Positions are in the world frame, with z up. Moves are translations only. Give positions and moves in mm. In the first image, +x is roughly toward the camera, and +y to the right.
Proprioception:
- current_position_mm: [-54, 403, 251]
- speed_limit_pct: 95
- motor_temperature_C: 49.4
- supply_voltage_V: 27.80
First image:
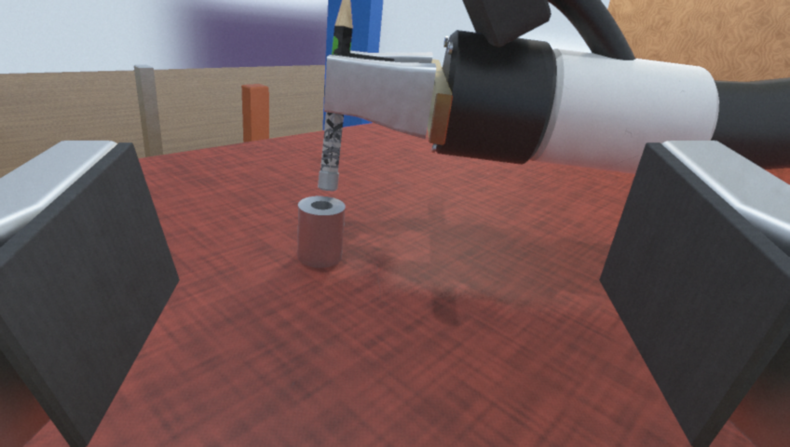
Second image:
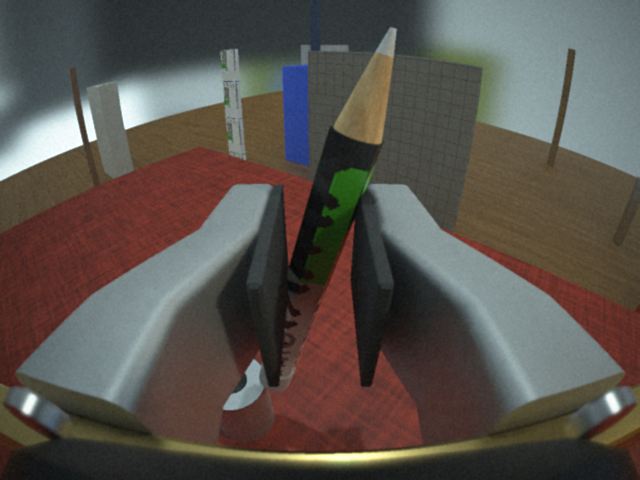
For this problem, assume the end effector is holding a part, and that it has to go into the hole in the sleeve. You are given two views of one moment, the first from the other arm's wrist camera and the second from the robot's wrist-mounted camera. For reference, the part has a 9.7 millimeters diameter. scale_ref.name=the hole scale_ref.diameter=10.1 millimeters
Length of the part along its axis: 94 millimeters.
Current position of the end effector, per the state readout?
[-54, 403, 251]
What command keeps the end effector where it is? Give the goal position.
[-54, 403, 251]
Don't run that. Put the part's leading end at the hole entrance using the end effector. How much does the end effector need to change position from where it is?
[14, -1, -2]
